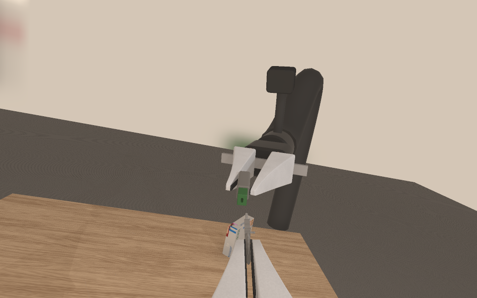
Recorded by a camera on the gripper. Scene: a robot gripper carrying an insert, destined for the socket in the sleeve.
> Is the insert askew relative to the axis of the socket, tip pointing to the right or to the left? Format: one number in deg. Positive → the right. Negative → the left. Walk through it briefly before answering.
Tip at (246, 215)
30 mm back along its center line: (247, 243)
If it were straight, that would be at (244, 244)
The difference has a component of 3.2 px to the right
At about 1.67 px/mm, that's 3.2 / 1.67 = 1.9 mm
Its back end leans asin(1.9 / 30) = 4° that way, so its tip points to the left
=> -4
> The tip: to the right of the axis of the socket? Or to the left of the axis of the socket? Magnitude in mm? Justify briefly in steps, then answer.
Tip at (246, 215), socket at (241, 200)
Gap along the axis ≈ 20.5 mm
Pushed straight in, it lands at (247, 200)
Its miss has a component of 5.4 px to the right
Scale that way ≈ 1.26 px/mm
Offset = 5.4 / 1.26 = 4.3 mm
=> 4.3 mm right
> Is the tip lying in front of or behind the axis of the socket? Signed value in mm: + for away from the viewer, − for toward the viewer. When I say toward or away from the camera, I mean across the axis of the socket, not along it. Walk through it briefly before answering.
Tip at (246, 215), socket at (241, 200)
Gap along the axis ≈ 20.5 mm
Pushed straight in, it lands at (247, 200)
Its miss has a component of 0.6 px toward the viewer
Scale that way ≈ 1.1 px/mm
Offset = 0.6 / 1.1 = 0.5 mm
=> -0.5
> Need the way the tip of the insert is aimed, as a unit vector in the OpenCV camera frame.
[0.00, -0.31, 0.95]
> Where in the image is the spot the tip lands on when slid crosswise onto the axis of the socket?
(240, 215)
